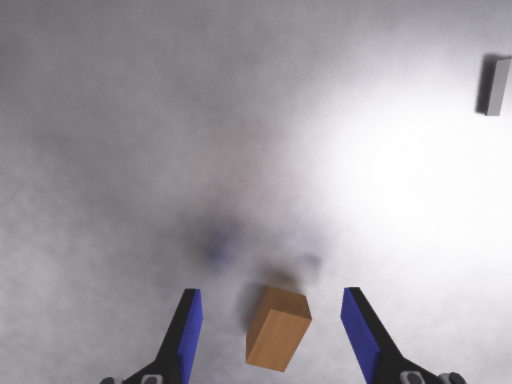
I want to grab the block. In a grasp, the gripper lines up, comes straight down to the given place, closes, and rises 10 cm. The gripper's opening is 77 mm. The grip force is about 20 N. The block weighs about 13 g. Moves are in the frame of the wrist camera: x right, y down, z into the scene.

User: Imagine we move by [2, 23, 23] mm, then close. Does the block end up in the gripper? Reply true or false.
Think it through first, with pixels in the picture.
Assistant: Open fingertips: [211, 324] and [332, 323]
Their height above the table: 7 mm
Way in: clear.
The fingers overlap it by 13 mm from their tips.
Width at the pads: 27 mm
Once gripped, the pads press on it head-on.
Weight: about 13 g
Center of mass: [276, 328], 1 mm horizontally from the middle of where it's gripped
The pads can hold that.
Answer: true
